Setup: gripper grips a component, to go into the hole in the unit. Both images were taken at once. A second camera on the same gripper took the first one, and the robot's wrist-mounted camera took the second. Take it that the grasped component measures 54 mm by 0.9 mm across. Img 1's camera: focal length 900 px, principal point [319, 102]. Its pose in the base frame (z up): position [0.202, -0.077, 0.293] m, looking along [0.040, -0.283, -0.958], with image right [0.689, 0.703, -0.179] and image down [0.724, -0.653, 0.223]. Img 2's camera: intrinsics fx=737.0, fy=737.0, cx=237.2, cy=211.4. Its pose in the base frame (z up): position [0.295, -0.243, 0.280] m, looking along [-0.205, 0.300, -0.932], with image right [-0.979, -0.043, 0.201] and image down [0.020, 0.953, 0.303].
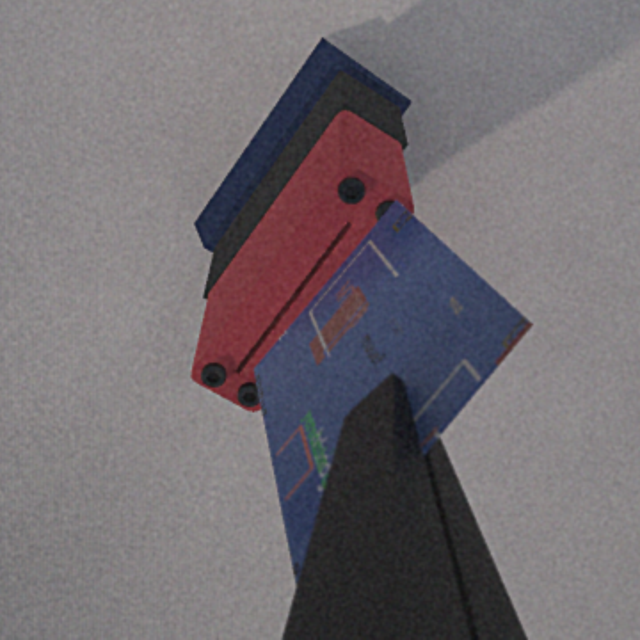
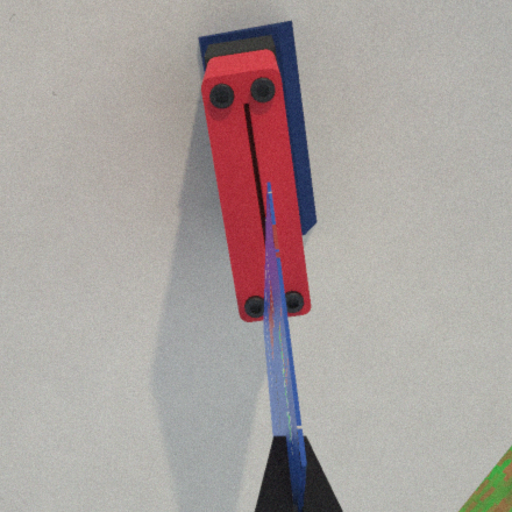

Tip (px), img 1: [326, 285]
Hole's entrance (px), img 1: [291, 301]
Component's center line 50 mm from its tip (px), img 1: [367, 366]
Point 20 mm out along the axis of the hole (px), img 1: [289, 346]
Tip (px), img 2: [266, 261]
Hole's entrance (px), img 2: [259, 195]
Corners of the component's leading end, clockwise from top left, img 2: [266, 186], [270, 186], [266, 326], [263, 326]
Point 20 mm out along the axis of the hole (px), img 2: [261, 219]
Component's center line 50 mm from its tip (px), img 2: [281, 401]
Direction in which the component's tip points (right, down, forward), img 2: [-0.04, -0.59, 0.81]
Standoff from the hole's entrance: 12.8 mm
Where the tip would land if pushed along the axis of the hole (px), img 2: [265, 244]
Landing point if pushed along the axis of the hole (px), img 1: [326, 258]
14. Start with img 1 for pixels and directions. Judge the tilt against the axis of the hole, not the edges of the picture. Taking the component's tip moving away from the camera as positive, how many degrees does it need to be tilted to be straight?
-14°
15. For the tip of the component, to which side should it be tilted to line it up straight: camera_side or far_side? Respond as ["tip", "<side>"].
["tip", "camera_side"]
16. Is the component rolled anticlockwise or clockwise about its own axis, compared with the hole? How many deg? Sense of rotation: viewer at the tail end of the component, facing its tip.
Clockwise, 8°
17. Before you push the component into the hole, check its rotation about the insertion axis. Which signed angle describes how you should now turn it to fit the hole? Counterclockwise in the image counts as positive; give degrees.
+8°
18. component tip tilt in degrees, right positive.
-9
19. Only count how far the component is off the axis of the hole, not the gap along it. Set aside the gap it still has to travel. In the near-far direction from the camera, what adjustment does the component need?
Move it farther from the camera.
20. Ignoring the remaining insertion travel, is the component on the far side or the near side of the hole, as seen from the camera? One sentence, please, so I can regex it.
It is on the near side.
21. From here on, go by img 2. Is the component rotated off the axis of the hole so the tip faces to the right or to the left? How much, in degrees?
Left, 1°
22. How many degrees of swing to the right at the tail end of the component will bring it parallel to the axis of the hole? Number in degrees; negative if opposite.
-1
